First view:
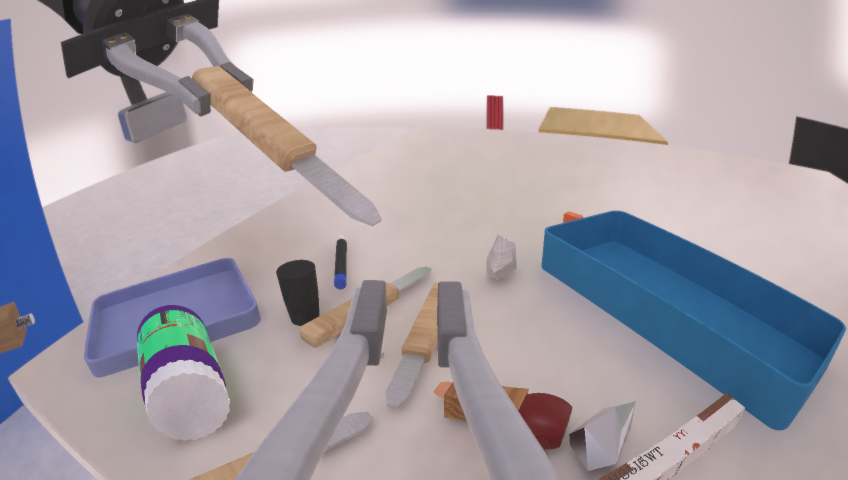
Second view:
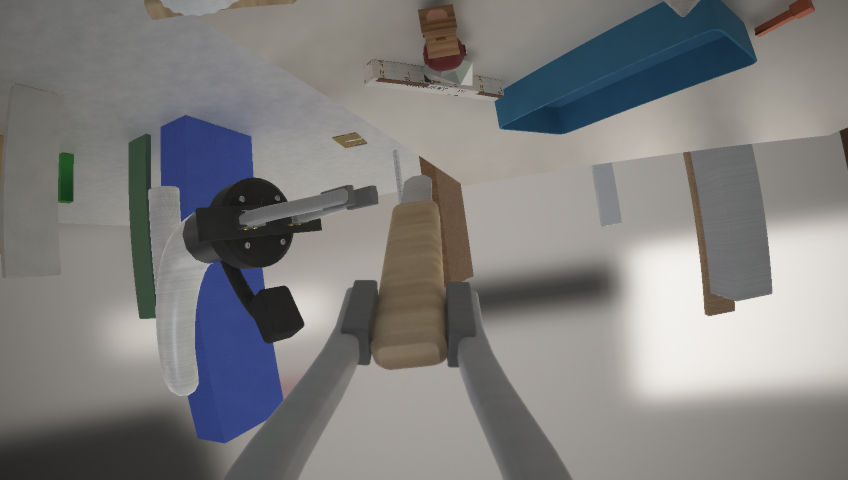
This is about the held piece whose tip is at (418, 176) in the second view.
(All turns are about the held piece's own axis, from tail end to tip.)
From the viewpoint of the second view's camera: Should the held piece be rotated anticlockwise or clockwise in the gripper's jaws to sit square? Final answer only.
clockwise
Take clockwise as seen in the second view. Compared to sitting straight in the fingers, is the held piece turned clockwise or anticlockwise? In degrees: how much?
anticlockwise, 10°
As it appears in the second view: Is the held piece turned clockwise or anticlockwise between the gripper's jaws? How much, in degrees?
anticlockwise, 10°
